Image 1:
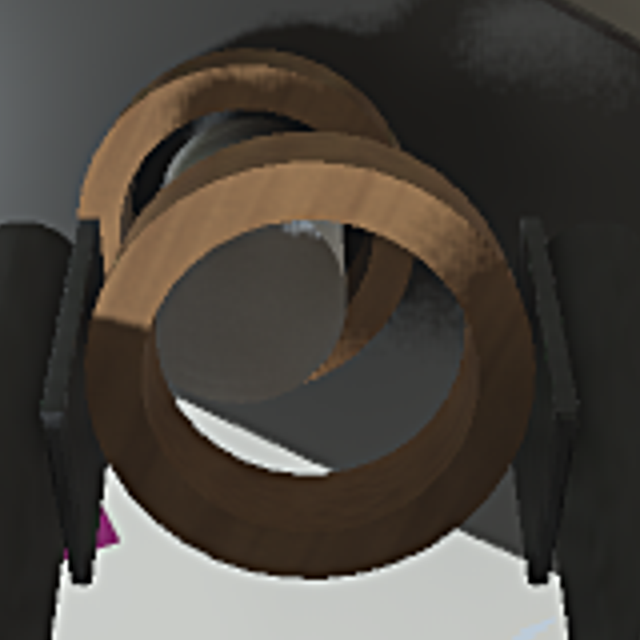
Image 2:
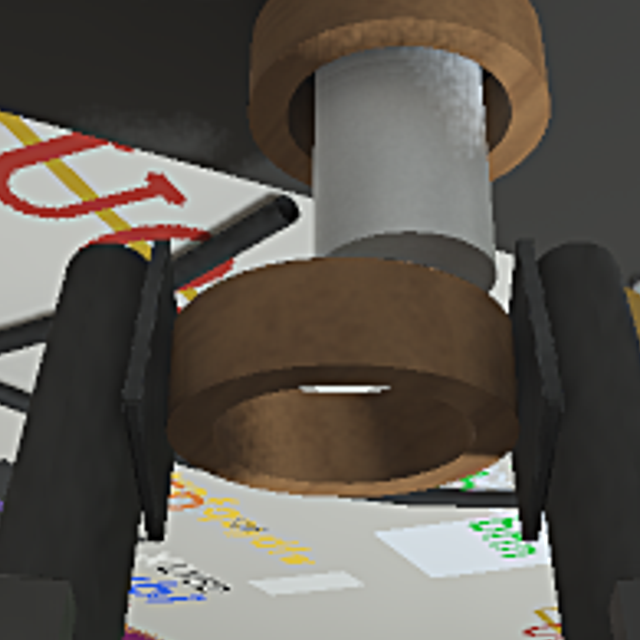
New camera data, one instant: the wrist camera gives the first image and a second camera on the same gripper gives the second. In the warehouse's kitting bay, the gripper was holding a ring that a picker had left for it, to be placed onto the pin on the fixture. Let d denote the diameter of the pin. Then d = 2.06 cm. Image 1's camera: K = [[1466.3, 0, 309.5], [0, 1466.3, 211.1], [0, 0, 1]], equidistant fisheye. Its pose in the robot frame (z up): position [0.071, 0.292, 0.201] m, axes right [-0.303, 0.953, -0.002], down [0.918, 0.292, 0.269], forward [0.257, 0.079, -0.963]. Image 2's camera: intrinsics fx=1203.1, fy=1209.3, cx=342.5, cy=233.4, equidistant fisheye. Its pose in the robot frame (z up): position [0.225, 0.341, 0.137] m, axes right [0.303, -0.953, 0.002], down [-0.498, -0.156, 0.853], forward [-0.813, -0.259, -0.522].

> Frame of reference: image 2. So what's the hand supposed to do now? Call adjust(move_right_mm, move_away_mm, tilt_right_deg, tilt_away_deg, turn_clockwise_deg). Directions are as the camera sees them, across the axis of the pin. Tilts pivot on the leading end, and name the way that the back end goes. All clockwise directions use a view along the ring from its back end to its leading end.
adjust(6.9, 0.6, 0, 0, 0)

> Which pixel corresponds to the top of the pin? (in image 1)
(235, 301)

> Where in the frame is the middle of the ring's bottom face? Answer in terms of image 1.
(310, 333)

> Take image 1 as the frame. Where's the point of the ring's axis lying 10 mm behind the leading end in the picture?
(309, 376)

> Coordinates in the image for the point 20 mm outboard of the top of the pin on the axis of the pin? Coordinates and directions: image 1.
(223, 382)

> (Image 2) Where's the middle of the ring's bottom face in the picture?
(342, 341)

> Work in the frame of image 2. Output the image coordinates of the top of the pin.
(404, 280)

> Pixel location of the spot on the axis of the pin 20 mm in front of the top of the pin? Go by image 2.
(409, 448)

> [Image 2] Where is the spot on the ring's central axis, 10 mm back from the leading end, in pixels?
(343, 427)

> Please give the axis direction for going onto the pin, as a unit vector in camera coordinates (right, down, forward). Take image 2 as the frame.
[0.00, -0.85, 0.52]

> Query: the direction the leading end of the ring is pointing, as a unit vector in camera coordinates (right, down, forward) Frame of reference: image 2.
[0.00, -0.85, 0.52]

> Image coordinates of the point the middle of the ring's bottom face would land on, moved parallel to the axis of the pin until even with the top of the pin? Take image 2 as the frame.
(342, 278)

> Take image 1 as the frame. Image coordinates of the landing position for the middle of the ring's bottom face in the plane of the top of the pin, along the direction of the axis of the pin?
(310, 305)
